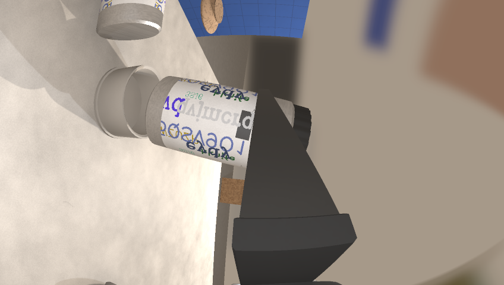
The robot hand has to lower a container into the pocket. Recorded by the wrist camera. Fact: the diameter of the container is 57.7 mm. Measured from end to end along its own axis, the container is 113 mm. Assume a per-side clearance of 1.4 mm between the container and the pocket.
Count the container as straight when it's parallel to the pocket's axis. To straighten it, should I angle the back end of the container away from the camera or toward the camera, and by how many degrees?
Toward the camera, 4 degrees
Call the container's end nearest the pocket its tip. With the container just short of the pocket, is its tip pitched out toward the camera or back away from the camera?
Out toward the camera
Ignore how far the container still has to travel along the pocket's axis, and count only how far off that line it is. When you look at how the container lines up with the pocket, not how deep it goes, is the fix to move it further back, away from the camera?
Yes
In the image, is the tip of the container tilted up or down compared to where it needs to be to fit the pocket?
up
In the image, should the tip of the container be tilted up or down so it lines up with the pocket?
down
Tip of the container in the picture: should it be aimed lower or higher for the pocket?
lower
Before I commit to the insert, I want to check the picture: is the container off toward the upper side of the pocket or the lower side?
It's off toward the lower side in the picture.
